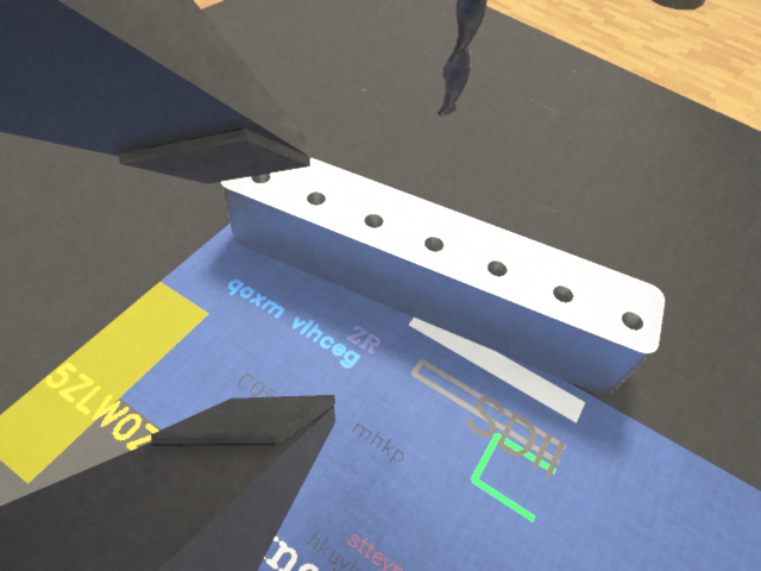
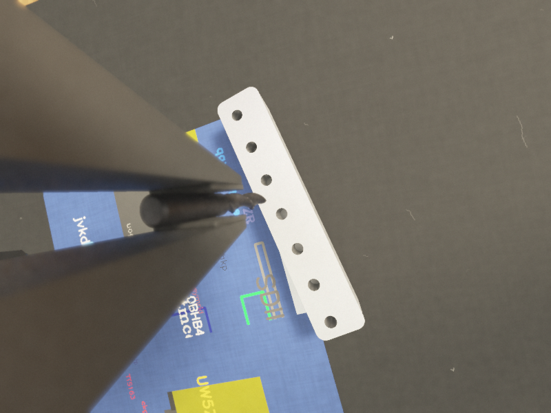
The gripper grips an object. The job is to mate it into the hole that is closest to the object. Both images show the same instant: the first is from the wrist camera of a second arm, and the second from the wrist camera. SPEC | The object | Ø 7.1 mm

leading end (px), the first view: (447, 110)
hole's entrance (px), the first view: (434, 244)
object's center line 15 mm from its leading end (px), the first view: (457, 64)
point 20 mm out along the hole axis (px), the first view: (443, 204)
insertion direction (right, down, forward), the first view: [-0.08, 0.59, 0.80]
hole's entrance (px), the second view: (281, 213)
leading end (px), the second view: (258, 200)
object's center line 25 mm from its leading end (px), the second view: (234, 202)
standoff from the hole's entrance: 53 mm
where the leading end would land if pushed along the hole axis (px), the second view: (280, 204)
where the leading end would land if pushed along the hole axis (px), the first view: (421, 234)
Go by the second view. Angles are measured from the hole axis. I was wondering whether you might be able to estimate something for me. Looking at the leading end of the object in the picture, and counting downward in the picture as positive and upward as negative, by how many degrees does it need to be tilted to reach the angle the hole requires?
+4°
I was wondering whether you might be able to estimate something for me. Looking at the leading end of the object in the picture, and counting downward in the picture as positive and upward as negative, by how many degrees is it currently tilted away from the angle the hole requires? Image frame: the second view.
-4°
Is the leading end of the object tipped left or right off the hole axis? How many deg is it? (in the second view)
4 degrees right
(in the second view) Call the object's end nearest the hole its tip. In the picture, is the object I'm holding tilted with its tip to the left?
No
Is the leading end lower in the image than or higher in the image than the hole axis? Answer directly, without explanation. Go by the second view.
higher
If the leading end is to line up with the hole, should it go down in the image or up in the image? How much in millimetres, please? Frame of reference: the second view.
6 mm down
